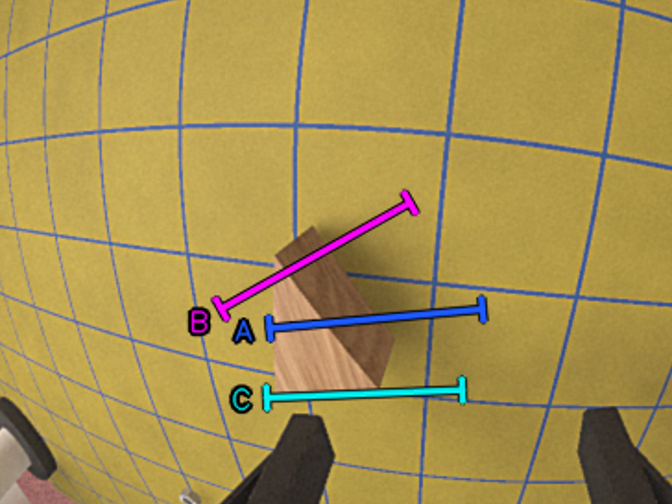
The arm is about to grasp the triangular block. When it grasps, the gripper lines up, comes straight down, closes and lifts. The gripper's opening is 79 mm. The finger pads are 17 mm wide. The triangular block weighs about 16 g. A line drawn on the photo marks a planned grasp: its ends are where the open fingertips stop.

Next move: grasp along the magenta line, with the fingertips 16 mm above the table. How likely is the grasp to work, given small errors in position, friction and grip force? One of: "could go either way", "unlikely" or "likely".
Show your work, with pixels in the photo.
Open fingertips: (221, 308) and (409, 202)
Way in: clear.
The fingers overlap it by 14 mm from their tips.
Width at the pads: 13 mm
Once gripped, the pads press on it about 20° from head-on.
Weight: about 16 g
Center of mass: (323, 328), 22 mm horizontally from the middle of where it's gripped
The pads can hold that.
Answer: likely
